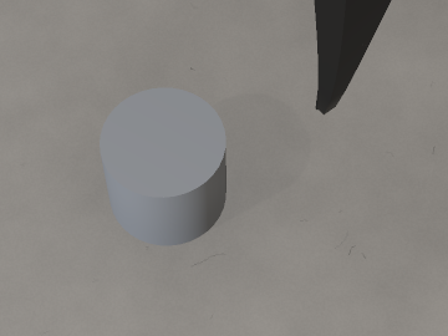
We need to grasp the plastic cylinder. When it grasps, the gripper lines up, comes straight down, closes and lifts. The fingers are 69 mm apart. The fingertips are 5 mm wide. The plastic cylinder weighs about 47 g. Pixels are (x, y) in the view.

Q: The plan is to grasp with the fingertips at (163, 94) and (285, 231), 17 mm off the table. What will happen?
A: A finger catches its edge, and pushes it aside.
